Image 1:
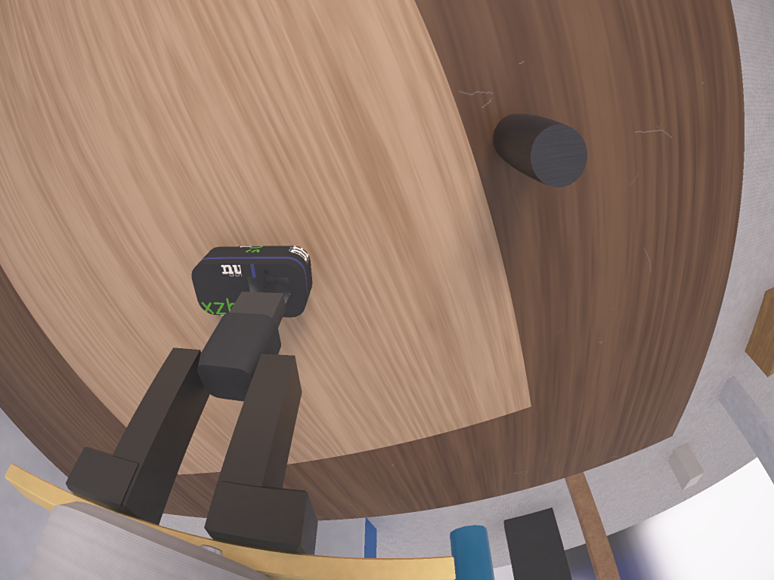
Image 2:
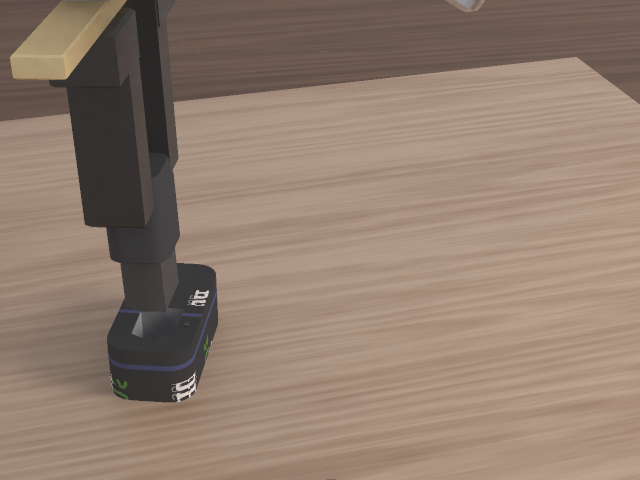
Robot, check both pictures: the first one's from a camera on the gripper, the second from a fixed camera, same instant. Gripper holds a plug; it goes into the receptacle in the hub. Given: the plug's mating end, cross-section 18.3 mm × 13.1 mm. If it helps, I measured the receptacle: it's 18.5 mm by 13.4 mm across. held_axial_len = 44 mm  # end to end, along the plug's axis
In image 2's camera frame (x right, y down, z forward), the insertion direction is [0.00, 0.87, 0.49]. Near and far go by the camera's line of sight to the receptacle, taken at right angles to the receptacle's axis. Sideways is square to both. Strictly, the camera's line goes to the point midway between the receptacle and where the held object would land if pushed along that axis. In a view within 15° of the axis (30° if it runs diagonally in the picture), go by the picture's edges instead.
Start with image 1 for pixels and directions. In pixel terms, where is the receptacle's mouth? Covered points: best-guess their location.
(269, 290)
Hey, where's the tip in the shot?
(265, 305)
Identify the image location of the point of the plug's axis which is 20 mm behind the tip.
(249, 336)
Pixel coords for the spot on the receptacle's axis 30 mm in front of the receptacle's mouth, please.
(248, 332)
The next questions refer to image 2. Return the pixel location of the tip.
(151, 297)
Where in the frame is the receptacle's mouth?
(157, 323)
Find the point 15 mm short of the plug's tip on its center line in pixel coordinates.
(146, 254)
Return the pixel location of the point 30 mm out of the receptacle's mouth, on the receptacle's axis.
(150, 240)
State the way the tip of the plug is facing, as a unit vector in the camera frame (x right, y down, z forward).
[0.04, 0.89, 0.45]
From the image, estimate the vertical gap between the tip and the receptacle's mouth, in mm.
10.2
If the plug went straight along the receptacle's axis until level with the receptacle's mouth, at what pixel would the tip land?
(154, 324)
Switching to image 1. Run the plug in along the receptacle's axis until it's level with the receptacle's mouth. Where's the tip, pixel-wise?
(271, 292)
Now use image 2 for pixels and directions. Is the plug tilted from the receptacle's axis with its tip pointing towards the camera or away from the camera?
towards
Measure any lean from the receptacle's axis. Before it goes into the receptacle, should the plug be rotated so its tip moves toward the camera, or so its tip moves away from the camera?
It should be rotated so its tip moves away from the camera.
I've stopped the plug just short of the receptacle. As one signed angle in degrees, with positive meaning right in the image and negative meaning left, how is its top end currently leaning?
-2°
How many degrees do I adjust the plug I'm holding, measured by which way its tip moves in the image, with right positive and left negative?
-2°
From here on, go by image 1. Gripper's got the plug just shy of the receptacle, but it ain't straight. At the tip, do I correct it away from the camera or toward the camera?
Away
